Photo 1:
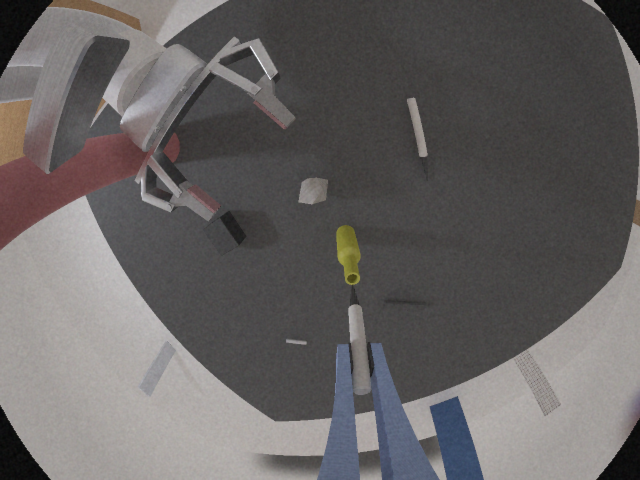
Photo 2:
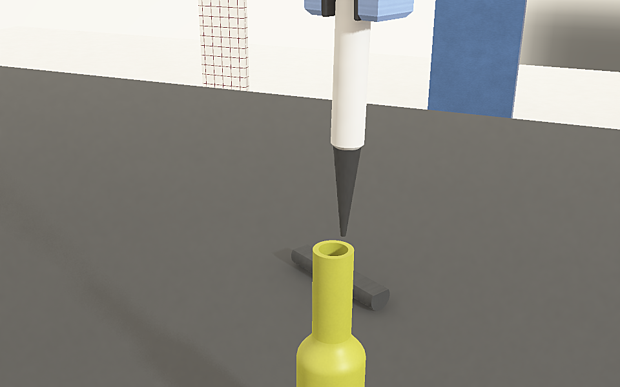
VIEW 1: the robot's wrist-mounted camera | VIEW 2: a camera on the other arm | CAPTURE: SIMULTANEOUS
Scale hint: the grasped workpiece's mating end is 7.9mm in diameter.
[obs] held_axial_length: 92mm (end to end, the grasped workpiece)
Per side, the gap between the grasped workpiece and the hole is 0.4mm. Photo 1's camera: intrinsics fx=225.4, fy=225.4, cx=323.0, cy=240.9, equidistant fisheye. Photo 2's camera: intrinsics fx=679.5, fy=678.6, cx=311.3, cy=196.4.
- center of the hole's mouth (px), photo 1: (352, 278)
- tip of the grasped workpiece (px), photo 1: (352, 285)
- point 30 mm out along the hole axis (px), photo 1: (356, 303)
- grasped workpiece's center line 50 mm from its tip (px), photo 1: (357, 332)
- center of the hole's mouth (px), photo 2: (333, 249)
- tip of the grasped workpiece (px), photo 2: (343, 235)
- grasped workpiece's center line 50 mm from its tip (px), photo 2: (350, 66)
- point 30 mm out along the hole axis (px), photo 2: (335, 151)
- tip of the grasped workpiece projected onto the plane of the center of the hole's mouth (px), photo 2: (342, 244)
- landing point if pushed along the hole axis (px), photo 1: (352, 283)
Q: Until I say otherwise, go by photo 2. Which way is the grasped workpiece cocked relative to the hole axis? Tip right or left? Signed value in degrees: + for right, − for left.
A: -1
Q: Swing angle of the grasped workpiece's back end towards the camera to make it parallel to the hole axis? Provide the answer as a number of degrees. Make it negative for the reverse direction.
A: 0
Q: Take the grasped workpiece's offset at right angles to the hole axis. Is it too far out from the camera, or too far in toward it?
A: Too far out from the camera, 3.2 mm.
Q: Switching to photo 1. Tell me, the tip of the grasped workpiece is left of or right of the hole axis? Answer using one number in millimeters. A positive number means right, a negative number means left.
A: -0.7
